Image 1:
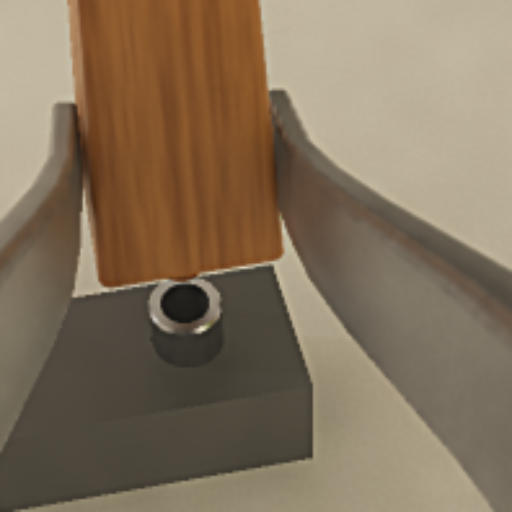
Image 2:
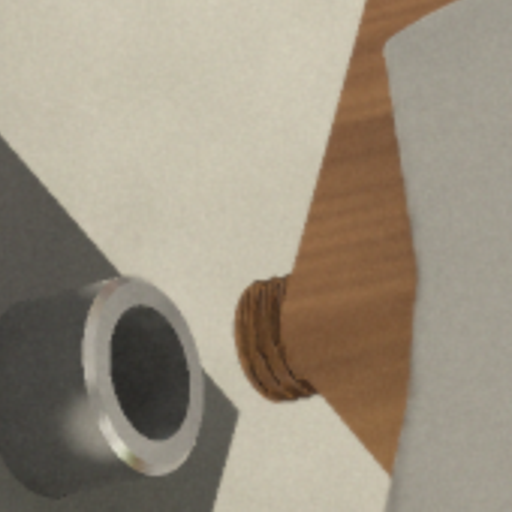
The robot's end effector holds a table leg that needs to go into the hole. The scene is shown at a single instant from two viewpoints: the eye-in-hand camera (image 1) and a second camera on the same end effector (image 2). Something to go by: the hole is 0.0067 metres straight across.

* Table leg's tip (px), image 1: (181, 265)
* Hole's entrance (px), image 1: (184, 302)
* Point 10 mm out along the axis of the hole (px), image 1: (180, 250)
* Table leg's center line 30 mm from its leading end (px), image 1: (166, 88)
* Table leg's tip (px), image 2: (266, 342)
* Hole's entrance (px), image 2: (150, 372)
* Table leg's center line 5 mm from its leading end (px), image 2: (351, 322)
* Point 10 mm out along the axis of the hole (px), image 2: (314, 333)
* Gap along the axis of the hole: 7.1 mm
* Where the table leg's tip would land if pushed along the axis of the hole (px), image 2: (151, 370)
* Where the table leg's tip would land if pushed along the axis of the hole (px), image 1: (184, 302)
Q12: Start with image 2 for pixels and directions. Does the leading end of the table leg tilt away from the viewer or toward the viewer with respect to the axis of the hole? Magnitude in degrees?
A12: 0°
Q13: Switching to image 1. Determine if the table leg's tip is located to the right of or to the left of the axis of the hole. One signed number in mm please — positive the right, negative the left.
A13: 0.0
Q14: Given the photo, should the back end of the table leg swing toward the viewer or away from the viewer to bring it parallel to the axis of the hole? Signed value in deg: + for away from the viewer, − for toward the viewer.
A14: 0
